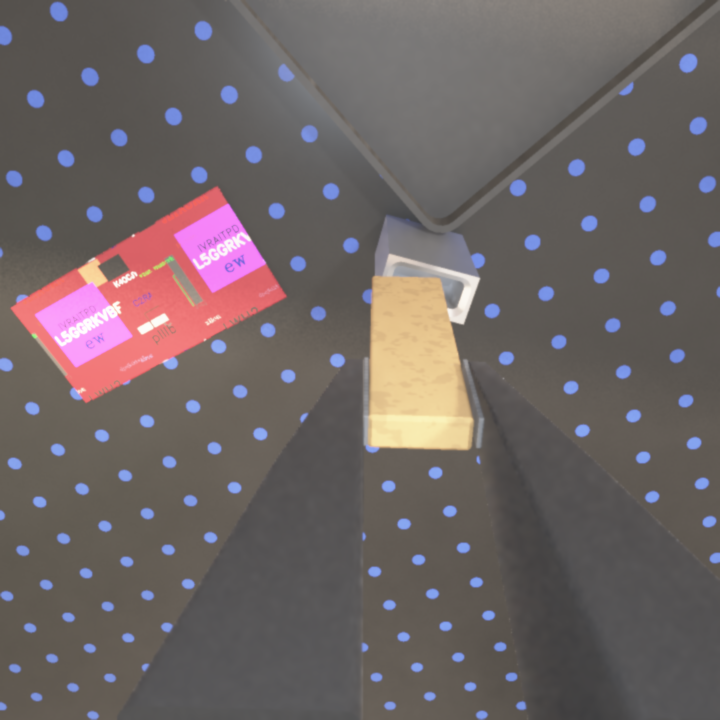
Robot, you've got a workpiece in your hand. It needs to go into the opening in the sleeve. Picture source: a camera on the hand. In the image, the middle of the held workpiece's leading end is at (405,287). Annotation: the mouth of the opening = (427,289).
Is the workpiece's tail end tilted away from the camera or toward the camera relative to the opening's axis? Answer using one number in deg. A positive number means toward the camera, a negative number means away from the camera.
0

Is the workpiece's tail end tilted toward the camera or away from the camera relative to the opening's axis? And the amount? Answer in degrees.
0°

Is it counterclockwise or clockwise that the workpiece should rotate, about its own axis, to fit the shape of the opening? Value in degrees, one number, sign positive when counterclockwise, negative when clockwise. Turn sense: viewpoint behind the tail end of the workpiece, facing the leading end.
-14

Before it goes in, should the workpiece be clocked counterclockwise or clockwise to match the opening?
clockwise

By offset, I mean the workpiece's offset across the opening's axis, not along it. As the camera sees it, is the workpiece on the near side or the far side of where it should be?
the near side

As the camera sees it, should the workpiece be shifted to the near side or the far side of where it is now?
the far side
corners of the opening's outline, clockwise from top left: (396,266), (466,284), (457,312), (387,294)
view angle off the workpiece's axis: 19°
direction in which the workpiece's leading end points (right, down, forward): [0.03, -0.42, 0.91]
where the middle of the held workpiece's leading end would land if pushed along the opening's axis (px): (405,280)
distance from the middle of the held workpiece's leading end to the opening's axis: 7.4 mm
